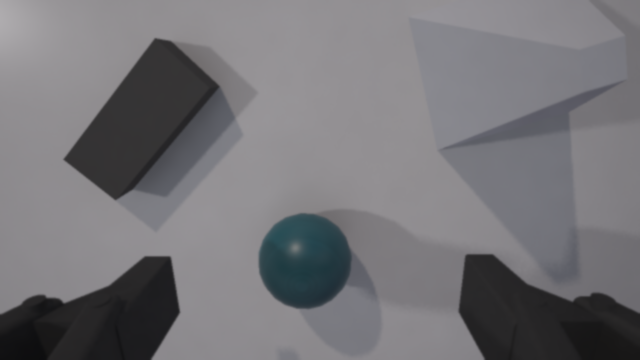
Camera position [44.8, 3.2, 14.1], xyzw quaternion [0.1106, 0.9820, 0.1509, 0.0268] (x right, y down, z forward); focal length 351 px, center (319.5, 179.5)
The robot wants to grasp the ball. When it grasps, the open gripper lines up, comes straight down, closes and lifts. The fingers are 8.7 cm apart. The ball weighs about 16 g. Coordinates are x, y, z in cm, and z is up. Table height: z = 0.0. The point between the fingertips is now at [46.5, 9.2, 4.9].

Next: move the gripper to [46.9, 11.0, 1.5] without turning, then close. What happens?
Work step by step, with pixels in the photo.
Open fingertips: [215, 276] and [426, 275]
Their height above the table: 1.5 cm
Way in: clear.
The fingers overlap it by 2.1 cm from their tips.
Width at the pads: 3.5 cm
Once gripped, the pads press on it head-on.
Weight: about 16 g
Center of mass: [305, 259], 0.9 cm horizontally from the middle of where it's gripped
The pads can hold that.
Answer: It's held firmly, and lifts cleanly.

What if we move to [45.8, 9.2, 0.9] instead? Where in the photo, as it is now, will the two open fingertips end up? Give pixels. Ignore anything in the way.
[231, 225] and [443, 224]

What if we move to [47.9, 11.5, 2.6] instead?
[185, 307] and [408, 306]
